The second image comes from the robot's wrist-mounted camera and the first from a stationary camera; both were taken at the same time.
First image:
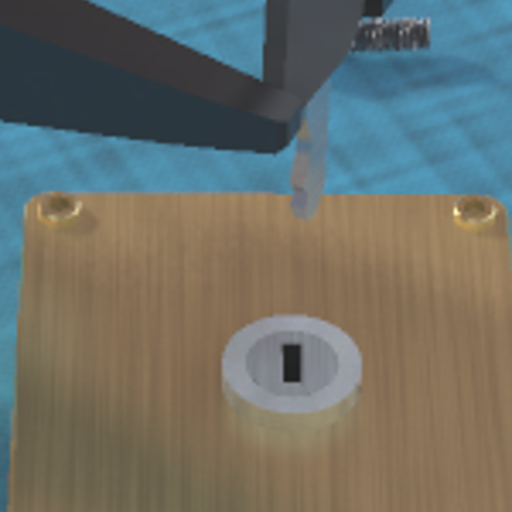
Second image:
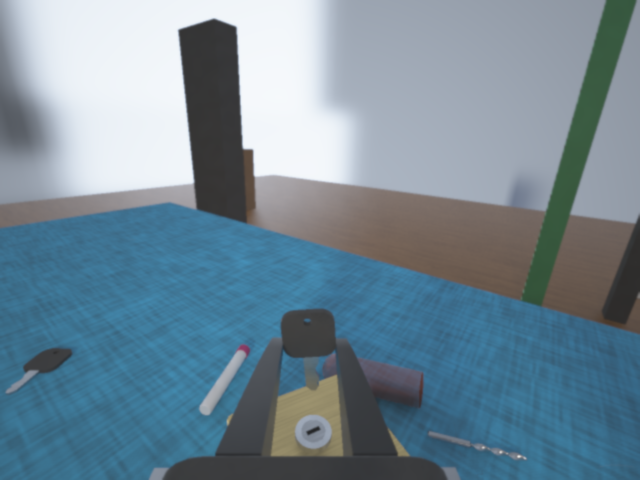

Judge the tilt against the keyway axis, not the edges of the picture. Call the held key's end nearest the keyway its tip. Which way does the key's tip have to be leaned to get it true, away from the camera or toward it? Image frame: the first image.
Away

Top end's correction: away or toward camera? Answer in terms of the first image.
toward

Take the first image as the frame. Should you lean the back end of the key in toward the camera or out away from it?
toward

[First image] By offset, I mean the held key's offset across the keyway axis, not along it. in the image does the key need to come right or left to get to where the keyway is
left

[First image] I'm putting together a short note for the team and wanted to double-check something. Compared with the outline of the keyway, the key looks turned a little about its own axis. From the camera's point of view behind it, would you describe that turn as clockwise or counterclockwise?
Clockwise

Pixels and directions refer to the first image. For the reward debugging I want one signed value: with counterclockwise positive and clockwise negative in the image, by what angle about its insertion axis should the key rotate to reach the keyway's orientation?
26°

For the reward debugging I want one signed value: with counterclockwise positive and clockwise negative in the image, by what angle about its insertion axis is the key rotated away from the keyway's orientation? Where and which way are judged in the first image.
-26°
